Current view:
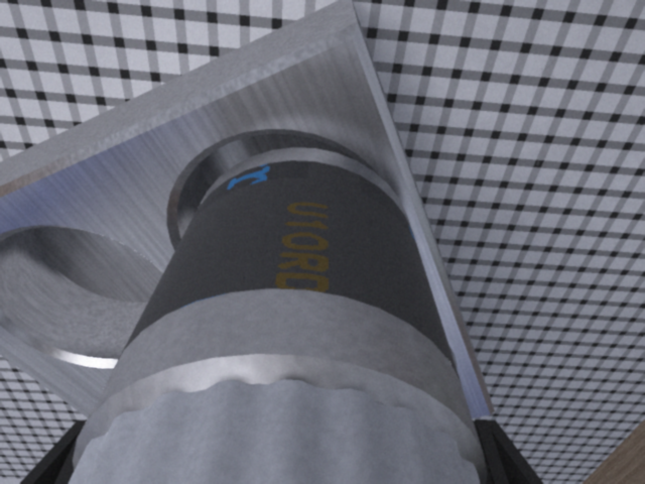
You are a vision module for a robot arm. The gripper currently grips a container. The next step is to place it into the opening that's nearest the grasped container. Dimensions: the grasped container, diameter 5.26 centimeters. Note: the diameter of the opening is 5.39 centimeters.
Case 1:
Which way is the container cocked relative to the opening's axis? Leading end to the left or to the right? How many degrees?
1° right
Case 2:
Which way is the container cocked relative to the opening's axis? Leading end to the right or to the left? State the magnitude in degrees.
1° right
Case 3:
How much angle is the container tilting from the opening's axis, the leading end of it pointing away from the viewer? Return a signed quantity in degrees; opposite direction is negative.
6
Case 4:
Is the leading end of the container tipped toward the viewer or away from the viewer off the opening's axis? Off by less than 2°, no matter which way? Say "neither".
Away
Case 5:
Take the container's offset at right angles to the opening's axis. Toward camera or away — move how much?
0.7 mm away from the camera.
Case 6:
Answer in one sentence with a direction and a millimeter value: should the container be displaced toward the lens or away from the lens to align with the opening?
It should be displaced 0.7 mm away from the lens.
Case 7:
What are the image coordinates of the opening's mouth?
(283, 236)
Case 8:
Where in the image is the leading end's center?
(302, 247)
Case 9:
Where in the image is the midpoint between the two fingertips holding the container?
(287, 431)
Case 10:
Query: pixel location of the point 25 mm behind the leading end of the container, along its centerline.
(297, 316)
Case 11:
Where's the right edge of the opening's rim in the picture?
(387, 245)
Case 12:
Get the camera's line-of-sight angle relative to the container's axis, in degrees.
33
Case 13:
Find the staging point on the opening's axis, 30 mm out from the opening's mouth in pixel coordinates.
(272, 327)
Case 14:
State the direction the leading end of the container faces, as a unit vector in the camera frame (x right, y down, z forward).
[0.01, -0.53, 0.85]
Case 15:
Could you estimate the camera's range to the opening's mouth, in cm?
11.3 cm
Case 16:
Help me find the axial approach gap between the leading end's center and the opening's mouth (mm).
4.4
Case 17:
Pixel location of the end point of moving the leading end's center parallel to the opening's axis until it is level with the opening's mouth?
(303, 236)
